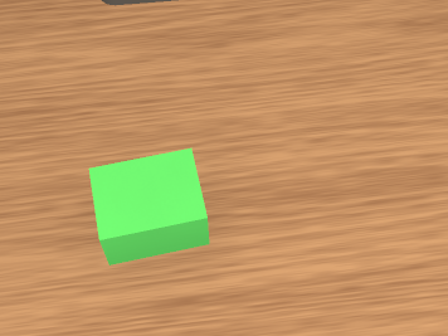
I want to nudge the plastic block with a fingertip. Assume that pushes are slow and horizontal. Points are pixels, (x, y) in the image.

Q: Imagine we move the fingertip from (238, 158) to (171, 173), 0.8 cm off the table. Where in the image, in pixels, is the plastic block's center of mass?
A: (150, 206)

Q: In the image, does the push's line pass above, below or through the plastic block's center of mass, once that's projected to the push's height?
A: Above it

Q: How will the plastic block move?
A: It slides, and turns counterclockwise by about 15° (seen from above).
